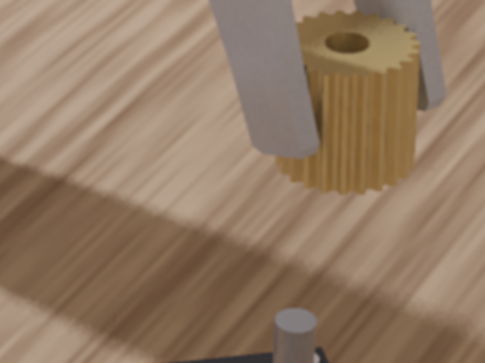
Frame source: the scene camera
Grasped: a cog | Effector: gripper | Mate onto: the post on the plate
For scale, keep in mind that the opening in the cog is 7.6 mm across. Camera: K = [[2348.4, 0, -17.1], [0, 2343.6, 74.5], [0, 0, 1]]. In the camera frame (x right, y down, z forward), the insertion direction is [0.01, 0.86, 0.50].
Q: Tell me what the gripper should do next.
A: Tilt the cog's tail end 2° right, pivoting on its leading end. Move the cog 6.3 mm left and 6.1 mm to the near side. Then push it straight on.
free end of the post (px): x=295, y=320
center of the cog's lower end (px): x=344, y=159
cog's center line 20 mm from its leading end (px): x=347, y=56
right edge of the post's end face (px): x=316, y=322
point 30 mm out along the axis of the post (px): x=305, y=176
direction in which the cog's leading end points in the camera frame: [0.05, 0.87, 0.48]
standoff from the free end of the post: 30.2 mm
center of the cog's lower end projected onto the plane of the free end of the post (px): x=333, y=303
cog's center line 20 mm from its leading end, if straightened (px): x=352, y=57
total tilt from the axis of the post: 3°
